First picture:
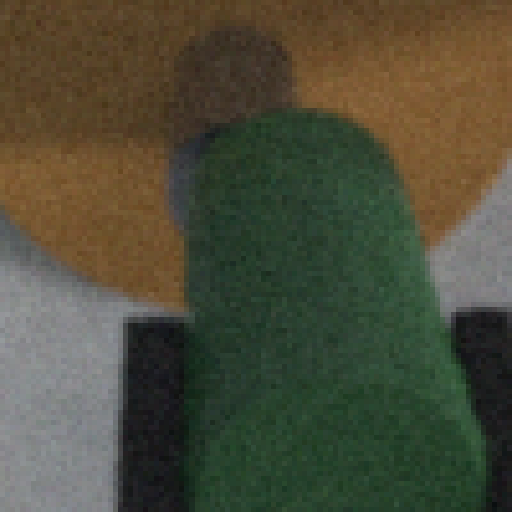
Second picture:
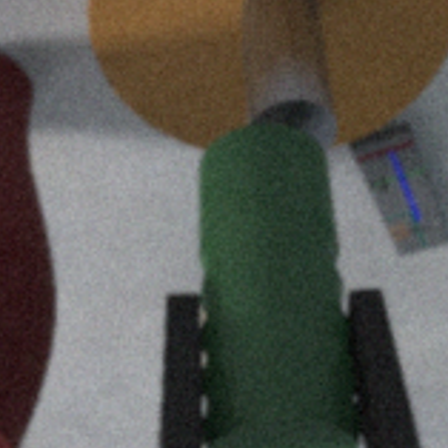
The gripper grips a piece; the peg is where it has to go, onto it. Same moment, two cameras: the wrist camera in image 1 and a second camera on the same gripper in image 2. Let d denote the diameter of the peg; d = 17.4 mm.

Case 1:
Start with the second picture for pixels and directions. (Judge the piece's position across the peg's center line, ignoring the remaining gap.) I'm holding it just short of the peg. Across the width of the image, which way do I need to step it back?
To the right.
